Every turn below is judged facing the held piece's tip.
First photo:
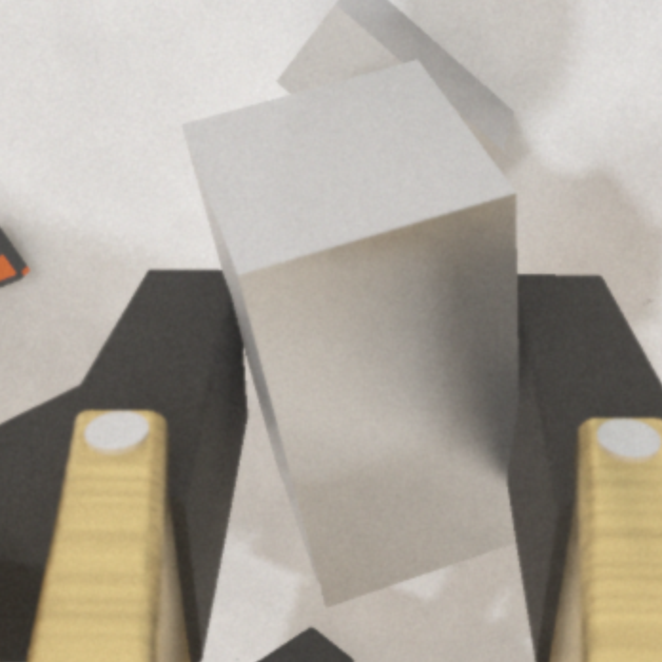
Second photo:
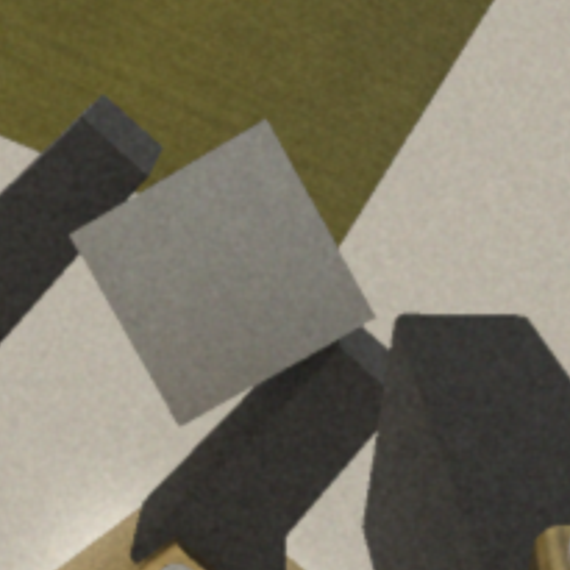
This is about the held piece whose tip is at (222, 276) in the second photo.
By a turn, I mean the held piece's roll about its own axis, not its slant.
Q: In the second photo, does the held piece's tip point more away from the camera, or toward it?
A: toward
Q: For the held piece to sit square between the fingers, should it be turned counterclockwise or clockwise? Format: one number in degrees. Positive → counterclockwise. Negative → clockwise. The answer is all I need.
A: 18.9
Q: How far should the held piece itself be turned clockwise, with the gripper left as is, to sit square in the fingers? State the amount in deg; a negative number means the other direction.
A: -18.9
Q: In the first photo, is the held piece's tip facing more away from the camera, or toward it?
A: away
